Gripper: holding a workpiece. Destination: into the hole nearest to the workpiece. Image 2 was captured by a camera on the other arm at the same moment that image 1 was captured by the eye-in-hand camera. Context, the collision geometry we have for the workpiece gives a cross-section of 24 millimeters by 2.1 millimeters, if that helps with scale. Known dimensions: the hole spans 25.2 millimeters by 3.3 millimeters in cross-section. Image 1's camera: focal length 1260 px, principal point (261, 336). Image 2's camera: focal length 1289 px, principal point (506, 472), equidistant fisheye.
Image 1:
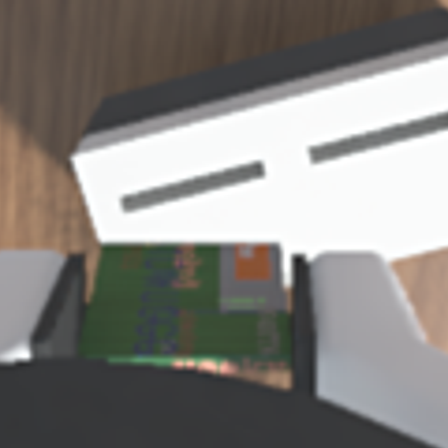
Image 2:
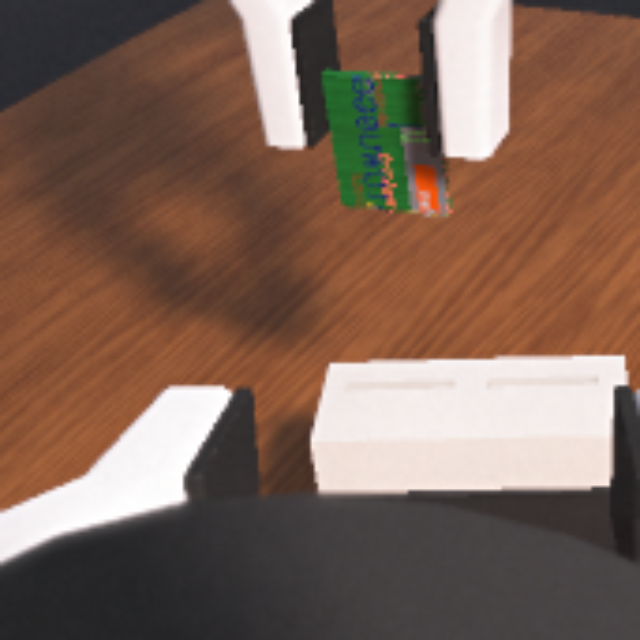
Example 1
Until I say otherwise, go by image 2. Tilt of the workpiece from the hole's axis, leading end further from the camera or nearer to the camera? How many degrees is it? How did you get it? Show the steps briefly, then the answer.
If it were straight, the workpiece would be seen about 64° from end-on
It's seen about 58° from end-on
Its rear end leans 64 - 58 = 6° nearer to the camera, so its leading end points further from the camera
So: Further, 6 degrees

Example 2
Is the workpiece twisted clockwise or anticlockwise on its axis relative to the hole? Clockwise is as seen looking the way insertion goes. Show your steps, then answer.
Across its leading end, its midline runs from (344, 204) to (450, 214)
Matched to the hole, that would run from (340, 212) to (452, 206)
So it's rolled about 15° clockwise
So: Clockwise

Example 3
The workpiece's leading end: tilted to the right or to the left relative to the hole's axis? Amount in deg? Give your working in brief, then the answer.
Leading end at (396, 209)
30 mm back along its center line: (379, 83)
If it were straight, that would be at (382, 77)
The difference has a component of 3.6 px to the left
At about 5.03 px/mm, that's 3.6 / 5.03 = 0.7 mm
Its rear end leans asin(0.7 / 30) = 1° that way, so its leading end points to the right
So: Right, 1 degree

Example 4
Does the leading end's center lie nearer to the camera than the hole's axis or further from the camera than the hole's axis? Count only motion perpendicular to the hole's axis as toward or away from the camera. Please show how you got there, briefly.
Image 2: leading end at (396, 209), hole at (399, 385)
Image 1: leading end at (192, 247), hole at (192, 187)
Let g be the gap along the axis, d the offset away from image 2's camera, and s the offset to the right in image 2
s ≈ 3.5 mm
In image 2 it looks 37.0 mm out along the axis: 0.83 g + 0.55 d = 37.0
In image 1 it looks 7.9 mm out along the axis: 0.27 g - 0.78 d - 0.56 s = 7.9
Solving: g = 43.1 mm, d = 2.3 mm
So: Further
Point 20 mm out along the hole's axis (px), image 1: (185, 221)
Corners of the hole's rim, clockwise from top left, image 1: (117, 196), (262, 158), (268, 177), (123, 215)
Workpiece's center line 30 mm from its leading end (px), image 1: (185, 356)
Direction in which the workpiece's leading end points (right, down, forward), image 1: [-0.02, -0.47, 0.88]
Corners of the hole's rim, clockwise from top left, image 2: (346, 382), (455, 379), (454, 387), (344, 390)
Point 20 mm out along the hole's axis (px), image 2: (391, 309)
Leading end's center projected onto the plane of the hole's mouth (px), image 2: (414, 378)
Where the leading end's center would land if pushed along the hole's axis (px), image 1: (205, 167)
